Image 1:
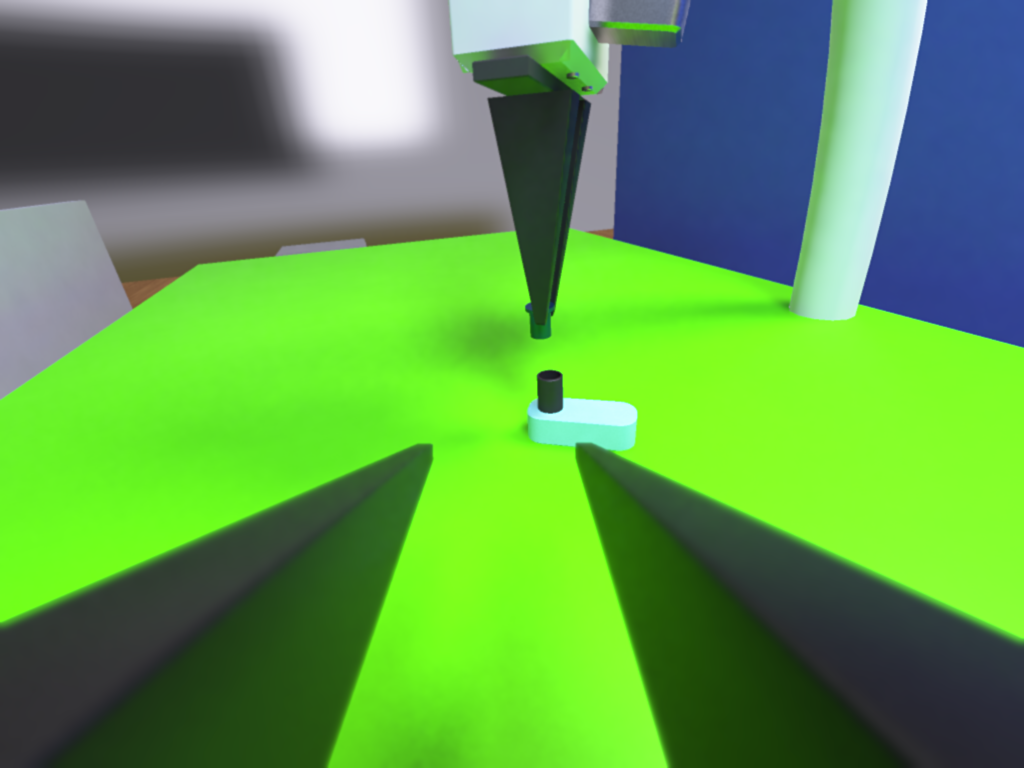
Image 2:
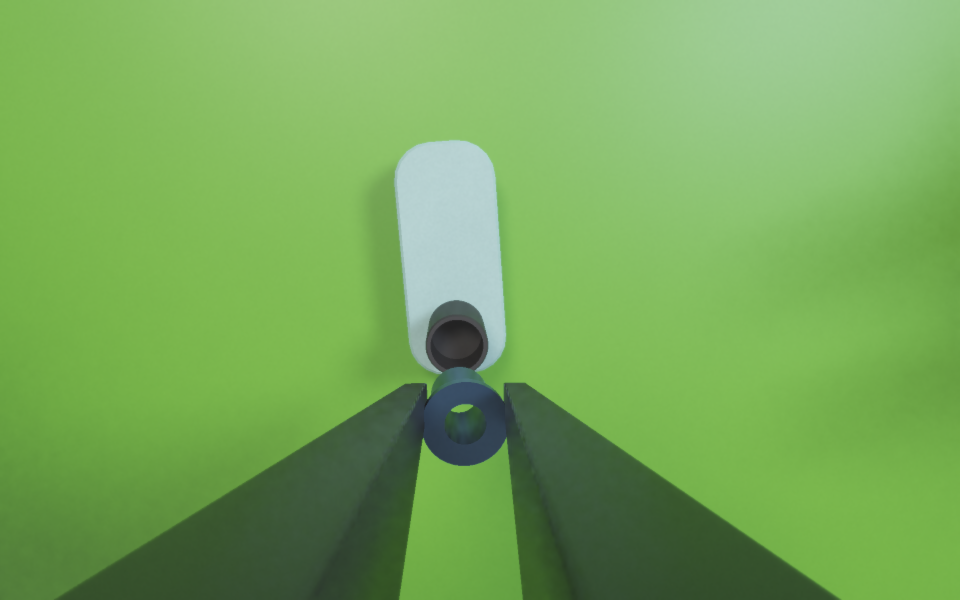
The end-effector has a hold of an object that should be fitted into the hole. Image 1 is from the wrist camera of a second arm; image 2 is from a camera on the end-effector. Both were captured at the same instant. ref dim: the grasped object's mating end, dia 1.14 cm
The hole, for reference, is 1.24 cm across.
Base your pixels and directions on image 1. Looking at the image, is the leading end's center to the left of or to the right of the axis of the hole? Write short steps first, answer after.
Leading end at [540, 335], hole at [549, 374]
Gap along the axis ≈ 23.3 mm
Pushed straight in, it lands at [541, 374]
Its miss has a component of 7.9 px to the left
Scale that way ≈ 1.79 px/mm
Offset = 7.9 / 1.79 = 4.4 mm
So: Left

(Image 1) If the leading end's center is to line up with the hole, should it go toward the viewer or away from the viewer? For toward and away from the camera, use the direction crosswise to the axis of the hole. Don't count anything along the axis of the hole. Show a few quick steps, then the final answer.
Image 1: leading end at [540, 335], hole at [549, 374]
Image 2: leading end at [459, 394], hole at [457, 345]
Let g be the gap along the axis, d the offset away from image 1's camera, and s the offset to the right in image 1
s ≈ -4.4 mm
In image 1 it looks 21.4 mm out along the axis: 0.9 g + 0.43 d = 21.4
In image 2 it looks 0.1 mm across the axis (right is positive): -0.97 d - 0.23 s = 0.1
Solving: g = 23.3 mm, d = 0.9 mm
So: Toward

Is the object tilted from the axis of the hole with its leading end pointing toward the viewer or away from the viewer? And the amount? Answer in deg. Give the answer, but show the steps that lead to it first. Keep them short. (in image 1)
If it were straight, the object would be seen about 70° from end-on
It's seen about 67° from end-on
Its back end leans 70 - 67 = 3° toward the viewer, so its leading end points away from the viewer
So: Away, 3 degrees

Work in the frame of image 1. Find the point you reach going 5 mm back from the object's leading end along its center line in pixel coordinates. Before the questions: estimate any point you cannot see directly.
[540, 326]

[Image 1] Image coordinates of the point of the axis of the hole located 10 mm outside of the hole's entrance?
[549, 358]

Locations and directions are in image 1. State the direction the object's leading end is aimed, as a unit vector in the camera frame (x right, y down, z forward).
[0.07, 0.87, 0.49]

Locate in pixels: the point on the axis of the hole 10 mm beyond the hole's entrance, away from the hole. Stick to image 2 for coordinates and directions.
[457, 356]

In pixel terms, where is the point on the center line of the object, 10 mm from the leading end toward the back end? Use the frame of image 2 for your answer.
[462, 411]

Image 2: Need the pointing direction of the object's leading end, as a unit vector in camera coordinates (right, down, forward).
[-0.09, -0.16, 0.98]

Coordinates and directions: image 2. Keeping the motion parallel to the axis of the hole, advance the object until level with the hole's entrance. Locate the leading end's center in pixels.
[458, 364]

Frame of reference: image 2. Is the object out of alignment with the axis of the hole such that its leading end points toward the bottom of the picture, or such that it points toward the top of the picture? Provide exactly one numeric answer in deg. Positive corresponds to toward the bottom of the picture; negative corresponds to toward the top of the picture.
0
